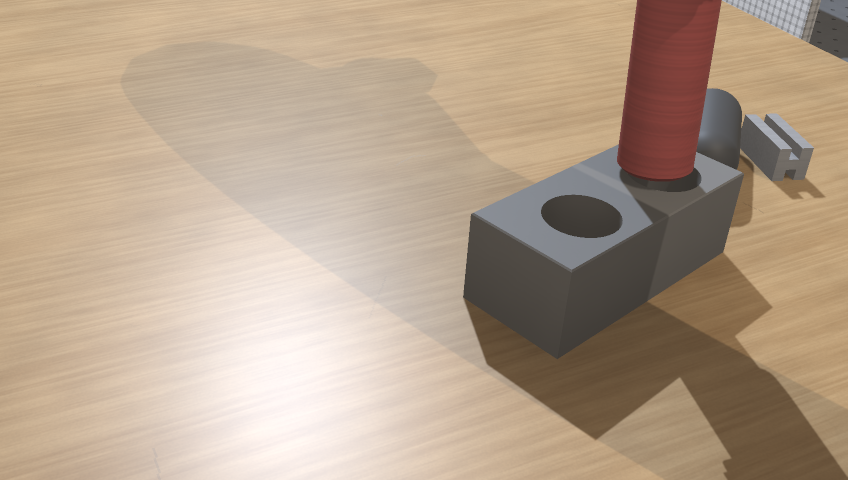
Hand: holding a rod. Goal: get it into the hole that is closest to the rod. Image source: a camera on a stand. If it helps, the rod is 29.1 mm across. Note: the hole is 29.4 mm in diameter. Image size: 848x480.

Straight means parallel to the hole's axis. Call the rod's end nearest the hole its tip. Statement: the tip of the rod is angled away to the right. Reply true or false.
true

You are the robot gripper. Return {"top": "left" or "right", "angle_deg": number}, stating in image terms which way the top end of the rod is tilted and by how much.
{"top": "left", "angle_deg": 3.1}

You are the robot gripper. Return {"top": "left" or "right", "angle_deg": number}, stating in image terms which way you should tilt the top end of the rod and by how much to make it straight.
{"top": "right", "angle_deg": 3.1}

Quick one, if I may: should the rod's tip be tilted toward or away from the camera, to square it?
Away

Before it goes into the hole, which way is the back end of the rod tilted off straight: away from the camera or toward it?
The back end is tilted 4.2° away from the camera.

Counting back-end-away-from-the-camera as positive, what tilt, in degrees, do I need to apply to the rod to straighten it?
-4.2 degrees

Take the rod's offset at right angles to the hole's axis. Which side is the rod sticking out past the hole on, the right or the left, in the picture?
left

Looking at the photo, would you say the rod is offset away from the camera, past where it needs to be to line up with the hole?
No
